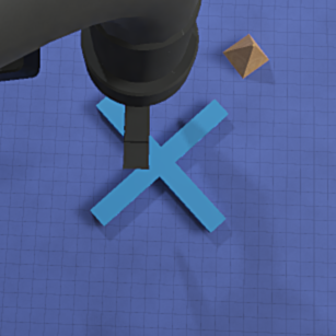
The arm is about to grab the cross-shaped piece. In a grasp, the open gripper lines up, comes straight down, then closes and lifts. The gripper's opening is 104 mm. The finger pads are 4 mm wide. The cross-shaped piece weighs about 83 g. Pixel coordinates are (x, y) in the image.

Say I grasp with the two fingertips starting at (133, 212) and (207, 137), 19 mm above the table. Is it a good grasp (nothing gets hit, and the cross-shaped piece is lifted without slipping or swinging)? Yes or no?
No
